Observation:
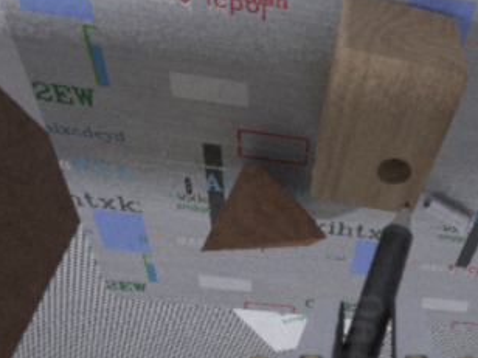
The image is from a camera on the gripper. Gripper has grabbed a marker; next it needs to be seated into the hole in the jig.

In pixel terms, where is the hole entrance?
(394, 171)
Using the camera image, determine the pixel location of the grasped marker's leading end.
(407, 202)
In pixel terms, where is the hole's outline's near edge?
(393, 158)
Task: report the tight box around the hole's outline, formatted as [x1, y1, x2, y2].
[376, 158, 411, 184]
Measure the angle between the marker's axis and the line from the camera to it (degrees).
46°
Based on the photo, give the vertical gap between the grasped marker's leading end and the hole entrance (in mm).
16.7 mm
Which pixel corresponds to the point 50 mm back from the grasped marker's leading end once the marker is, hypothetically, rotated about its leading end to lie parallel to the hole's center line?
(412, 302)
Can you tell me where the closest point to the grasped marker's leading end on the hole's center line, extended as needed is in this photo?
(394, 198)
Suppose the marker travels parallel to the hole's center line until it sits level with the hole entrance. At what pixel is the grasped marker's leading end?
(406, 175)
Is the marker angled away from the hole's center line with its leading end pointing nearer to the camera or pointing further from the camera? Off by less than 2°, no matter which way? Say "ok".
ok
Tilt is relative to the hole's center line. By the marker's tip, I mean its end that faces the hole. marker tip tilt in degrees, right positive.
14
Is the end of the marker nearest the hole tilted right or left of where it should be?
right
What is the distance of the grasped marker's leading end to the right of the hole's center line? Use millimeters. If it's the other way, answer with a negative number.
5.4
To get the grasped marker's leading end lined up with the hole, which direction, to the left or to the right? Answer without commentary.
left
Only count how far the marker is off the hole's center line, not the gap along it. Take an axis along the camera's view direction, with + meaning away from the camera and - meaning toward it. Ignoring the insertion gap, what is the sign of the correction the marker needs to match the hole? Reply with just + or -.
-
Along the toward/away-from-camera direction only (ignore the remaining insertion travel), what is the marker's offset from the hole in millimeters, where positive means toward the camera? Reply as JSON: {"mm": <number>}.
{"mm": -2.6}
